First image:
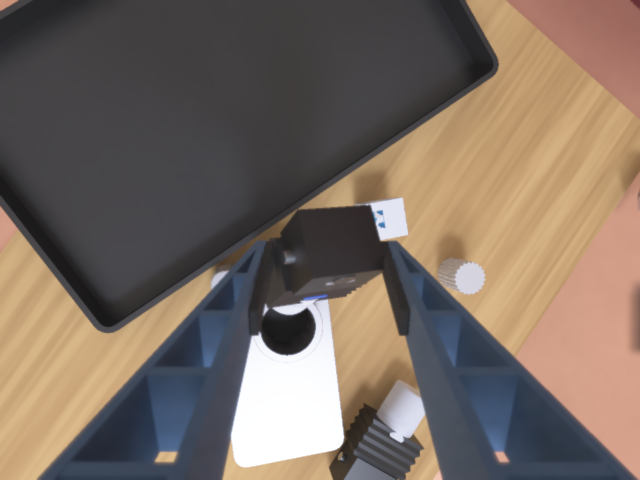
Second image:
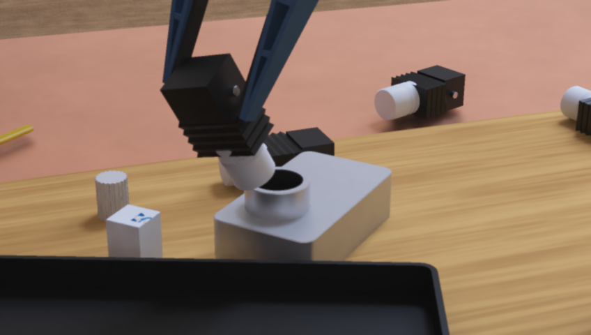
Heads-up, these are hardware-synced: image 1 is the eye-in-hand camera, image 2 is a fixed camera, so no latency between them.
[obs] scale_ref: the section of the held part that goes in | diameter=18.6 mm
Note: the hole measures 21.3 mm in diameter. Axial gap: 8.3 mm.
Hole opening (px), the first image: (288, 328)
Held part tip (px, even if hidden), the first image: (287, 290)
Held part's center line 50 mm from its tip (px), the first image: (337, 245)
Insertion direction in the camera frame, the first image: [-0.16, -0.07, 0.98]
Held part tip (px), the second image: (255, 175)
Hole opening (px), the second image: (277, 179)
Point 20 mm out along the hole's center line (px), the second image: (277, 136)
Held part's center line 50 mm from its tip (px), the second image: (200, 80)
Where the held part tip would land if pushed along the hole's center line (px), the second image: (255, 193)
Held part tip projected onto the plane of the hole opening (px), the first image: (285, 286)
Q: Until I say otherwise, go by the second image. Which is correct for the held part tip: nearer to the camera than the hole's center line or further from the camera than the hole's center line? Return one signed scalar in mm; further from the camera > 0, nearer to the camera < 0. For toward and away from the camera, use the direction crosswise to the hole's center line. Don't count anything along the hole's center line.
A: -13.8
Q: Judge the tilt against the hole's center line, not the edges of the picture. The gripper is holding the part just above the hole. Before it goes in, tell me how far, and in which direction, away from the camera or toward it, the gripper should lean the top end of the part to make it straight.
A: 13 degrees, away from the camera
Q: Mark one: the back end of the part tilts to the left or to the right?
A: left
